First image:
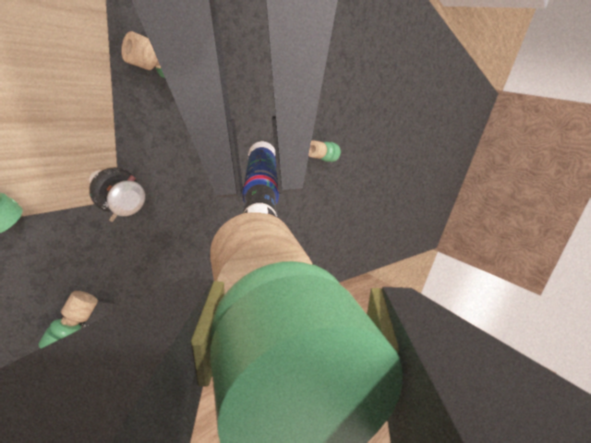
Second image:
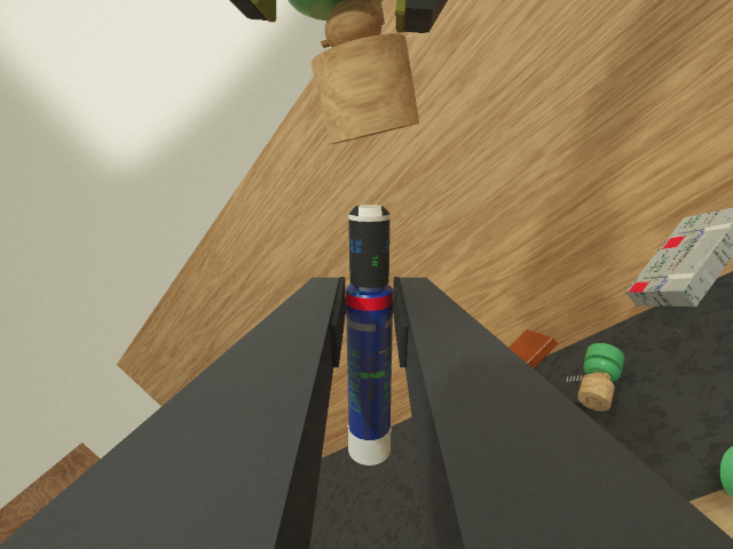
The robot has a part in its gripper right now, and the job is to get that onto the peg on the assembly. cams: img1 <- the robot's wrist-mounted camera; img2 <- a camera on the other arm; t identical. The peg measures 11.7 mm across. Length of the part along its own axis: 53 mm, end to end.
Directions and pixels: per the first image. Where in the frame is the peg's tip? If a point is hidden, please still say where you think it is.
x=259, y=223

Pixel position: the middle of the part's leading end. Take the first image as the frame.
x=253, y=250

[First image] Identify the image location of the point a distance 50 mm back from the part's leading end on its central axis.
x=309, y=389

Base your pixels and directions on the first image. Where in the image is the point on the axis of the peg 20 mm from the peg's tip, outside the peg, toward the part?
x=258, y=255

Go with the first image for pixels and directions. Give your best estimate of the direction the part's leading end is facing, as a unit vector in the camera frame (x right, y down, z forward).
[-0.28, -0.36, 0.89]

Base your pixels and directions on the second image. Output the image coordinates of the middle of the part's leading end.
x=374, y=134

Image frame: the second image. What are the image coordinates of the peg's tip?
x=369, y=206

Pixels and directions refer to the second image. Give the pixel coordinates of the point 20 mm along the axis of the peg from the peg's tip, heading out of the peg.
x=369, y=129

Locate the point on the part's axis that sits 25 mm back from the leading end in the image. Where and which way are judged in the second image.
x=352, y=23

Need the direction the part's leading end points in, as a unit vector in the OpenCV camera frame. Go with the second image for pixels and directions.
[0.22, 0.91, 0.35]

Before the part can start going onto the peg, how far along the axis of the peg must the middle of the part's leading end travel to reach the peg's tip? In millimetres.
18.7 mm

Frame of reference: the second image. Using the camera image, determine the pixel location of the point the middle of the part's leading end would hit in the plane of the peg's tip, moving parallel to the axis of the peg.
x=374, y=206

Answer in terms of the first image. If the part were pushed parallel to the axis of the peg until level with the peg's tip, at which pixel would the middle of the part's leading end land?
x=255, y=221

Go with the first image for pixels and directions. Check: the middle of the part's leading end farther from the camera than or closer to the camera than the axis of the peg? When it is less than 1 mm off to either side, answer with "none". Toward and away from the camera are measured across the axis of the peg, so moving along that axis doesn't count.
none

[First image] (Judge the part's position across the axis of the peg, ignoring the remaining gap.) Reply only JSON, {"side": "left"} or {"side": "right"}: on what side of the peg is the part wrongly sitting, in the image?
{"side": "left"}

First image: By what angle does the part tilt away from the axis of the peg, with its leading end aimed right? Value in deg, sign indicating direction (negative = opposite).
-11.8

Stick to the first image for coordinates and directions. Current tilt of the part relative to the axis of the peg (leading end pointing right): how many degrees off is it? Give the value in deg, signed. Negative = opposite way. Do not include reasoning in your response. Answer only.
-11.8

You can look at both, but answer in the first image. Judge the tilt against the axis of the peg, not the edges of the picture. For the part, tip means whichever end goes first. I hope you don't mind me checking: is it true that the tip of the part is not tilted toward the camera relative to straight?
Yes

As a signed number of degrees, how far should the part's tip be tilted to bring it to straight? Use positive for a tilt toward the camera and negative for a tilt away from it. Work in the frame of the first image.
+5.2°

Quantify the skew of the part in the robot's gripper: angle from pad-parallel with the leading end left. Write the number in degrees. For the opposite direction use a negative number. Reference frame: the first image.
17.9

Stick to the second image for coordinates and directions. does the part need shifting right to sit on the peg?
no
